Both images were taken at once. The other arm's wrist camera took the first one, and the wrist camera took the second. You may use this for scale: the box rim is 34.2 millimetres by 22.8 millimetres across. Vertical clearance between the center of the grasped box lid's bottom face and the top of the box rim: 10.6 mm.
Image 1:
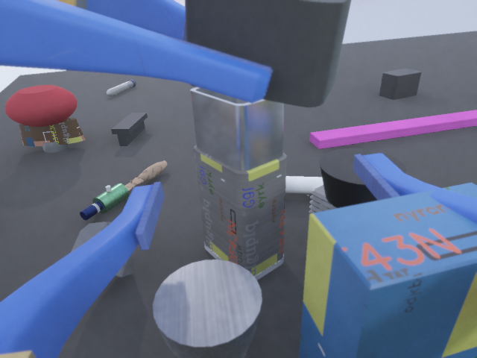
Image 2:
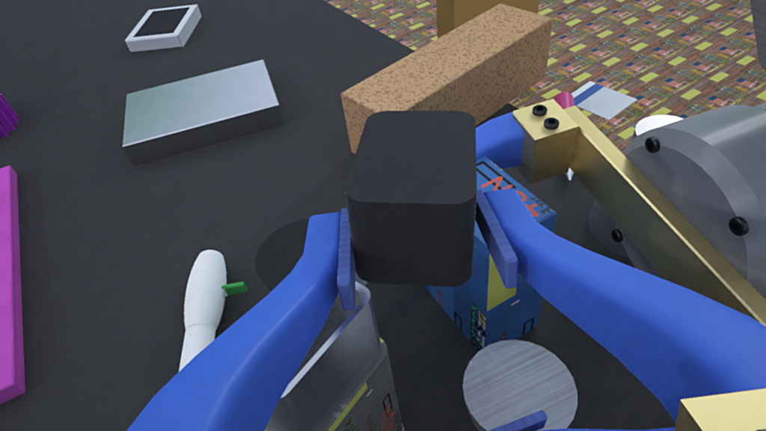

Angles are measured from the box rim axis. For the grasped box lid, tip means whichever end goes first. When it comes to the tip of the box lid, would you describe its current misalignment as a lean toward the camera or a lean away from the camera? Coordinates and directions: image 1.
Away
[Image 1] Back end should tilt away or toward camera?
away
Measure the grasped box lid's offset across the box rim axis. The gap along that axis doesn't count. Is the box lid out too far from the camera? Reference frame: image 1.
No
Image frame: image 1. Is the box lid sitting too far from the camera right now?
No
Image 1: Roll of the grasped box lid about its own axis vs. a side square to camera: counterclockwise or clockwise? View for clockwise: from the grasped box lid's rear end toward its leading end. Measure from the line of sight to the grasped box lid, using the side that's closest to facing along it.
Clockwise
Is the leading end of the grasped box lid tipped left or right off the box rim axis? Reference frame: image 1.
Left
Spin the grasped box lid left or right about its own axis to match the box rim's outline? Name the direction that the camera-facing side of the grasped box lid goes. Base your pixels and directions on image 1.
Left
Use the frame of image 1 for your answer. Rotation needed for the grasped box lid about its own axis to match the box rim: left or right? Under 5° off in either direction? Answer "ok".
Left
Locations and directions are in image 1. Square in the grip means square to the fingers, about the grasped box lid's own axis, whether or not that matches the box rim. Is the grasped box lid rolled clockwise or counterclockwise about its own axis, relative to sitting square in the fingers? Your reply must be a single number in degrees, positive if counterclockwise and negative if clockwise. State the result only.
-11
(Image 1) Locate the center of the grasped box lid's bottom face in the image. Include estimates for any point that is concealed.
x=262, y=83
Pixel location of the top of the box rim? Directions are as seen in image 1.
x=235, y=91
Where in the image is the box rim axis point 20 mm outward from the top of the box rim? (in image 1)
x=233, y=35
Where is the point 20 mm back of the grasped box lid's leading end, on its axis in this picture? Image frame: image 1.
x=269, y=2
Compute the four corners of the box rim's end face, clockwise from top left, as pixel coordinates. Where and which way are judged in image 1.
x=187, y=89, x=232, y=79, x=288, y=93, x=240, y=107
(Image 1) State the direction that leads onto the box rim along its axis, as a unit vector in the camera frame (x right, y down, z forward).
[0.04, 0.88, 0.48]
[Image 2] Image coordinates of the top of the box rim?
x=294, y=321
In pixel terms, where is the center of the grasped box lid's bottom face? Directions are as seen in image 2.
x=417, y=229
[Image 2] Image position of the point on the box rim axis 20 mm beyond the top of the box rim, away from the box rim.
x=272, y=267
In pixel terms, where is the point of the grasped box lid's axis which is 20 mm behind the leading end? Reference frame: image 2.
x=415, y=159
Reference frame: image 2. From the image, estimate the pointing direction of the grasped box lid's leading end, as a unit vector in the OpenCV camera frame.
[0.06, 0.78, 0.62]
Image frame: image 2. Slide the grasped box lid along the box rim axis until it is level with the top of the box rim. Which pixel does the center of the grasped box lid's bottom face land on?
x=420, y=258
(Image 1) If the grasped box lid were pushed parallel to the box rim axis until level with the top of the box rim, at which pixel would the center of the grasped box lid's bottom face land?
x=262, y=119
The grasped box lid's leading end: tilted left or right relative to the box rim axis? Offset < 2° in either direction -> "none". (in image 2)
Left
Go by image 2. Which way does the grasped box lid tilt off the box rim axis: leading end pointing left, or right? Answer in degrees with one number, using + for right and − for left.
-4
